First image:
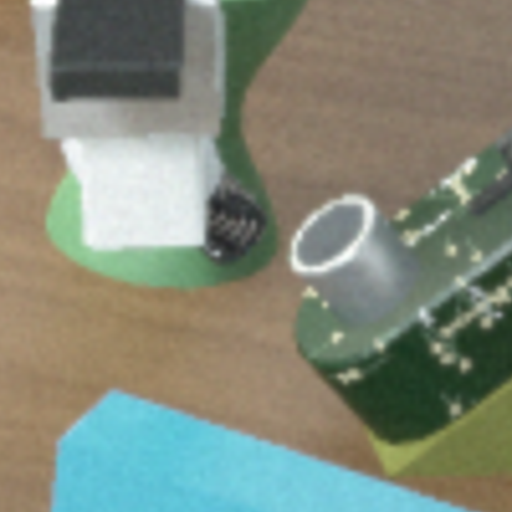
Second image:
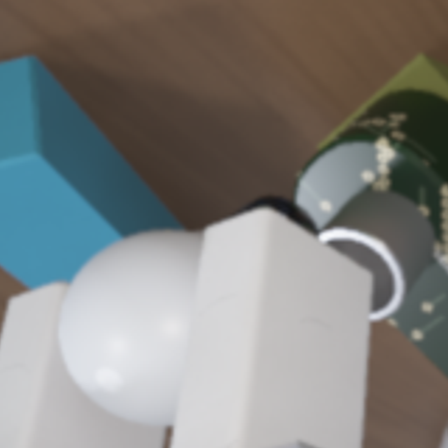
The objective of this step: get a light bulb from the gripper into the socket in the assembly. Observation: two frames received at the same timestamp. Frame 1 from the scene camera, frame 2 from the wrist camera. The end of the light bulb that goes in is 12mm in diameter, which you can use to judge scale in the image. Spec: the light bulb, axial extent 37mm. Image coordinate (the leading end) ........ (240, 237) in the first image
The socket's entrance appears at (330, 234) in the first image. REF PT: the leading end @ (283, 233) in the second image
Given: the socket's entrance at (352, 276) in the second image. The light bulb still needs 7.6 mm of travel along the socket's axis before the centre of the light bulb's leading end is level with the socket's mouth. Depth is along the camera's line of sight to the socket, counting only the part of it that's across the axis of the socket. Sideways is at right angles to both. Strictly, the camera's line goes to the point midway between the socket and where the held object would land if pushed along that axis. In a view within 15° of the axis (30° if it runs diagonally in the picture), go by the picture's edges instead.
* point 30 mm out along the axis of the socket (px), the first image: (220, 109)
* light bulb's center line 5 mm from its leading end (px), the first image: (220, 217)
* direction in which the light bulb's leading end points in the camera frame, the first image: [0.65, 0.60, 0.45]
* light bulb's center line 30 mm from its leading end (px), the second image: (149, 347)
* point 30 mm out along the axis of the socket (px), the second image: (251, 400)
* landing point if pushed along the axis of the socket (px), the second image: (308, 208)
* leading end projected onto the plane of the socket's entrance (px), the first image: (267, 268)
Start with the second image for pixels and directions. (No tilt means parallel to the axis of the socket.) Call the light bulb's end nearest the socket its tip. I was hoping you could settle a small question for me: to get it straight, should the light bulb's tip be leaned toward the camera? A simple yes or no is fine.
Yes
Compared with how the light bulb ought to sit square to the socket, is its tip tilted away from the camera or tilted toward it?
Away from the camera
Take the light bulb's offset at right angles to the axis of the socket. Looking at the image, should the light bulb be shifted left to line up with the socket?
No
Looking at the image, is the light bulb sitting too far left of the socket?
Yes
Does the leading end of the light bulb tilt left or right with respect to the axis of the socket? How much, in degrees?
right, 3°
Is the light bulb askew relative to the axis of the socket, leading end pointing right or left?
right
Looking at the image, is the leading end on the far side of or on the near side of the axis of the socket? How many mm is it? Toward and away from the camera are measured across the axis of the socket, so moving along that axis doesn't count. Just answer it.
near side, 4.5 mm
